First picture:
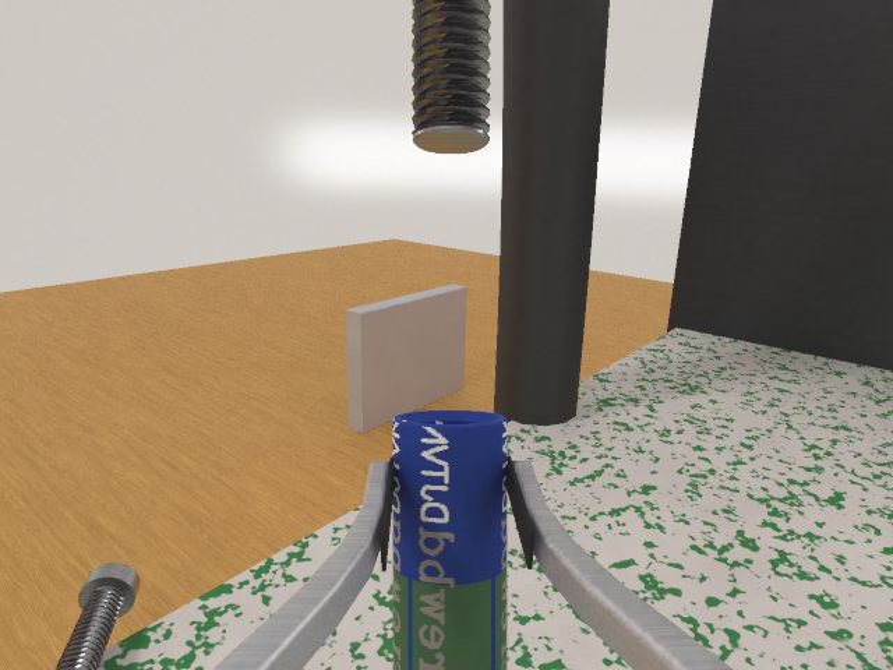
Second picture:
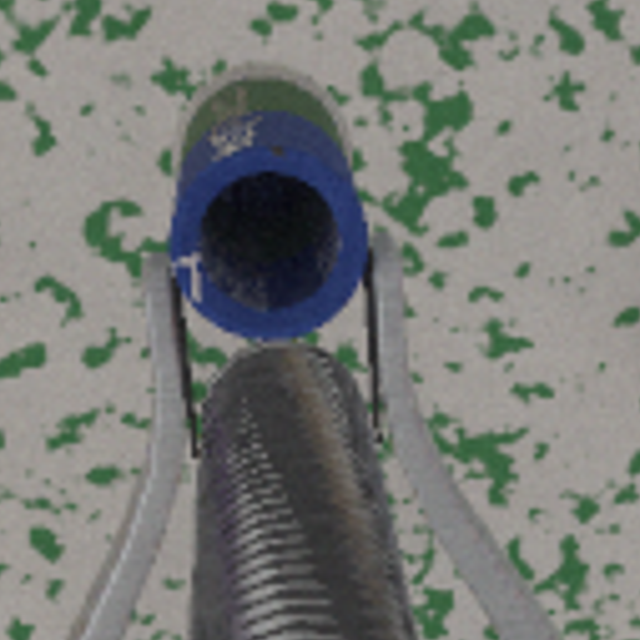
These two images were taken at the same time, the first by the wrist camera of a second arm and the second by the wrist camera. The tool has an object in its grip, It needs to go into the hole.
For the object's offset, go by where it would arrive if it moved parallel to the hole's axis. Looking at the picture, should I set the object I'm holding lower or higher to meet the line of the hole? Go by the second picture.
higher
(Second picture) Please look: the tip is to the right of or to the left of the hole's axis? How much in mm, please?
0 mm
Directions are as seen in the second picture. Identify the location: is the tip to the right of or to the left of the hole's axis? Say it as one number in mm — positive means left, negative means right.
0
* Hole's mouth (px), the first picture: [449, 417]
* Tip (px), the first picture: [451, 143]
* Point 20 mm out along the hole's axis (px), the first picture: [449, 321]
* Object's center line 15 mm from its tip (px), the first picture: [451, 68]
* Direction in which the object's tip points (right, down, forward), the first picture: [0.00, 1.00, 0.00]
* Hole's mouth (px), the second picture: [269, 244]
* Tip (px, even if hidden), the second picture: [283, 417]
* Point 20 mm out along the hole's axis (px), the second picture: [272, 281]
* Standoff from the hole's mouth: 55 mm
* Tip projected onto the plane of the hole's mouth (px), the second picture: [273, 287]
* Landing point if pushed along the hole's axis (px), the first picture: [451, 420]
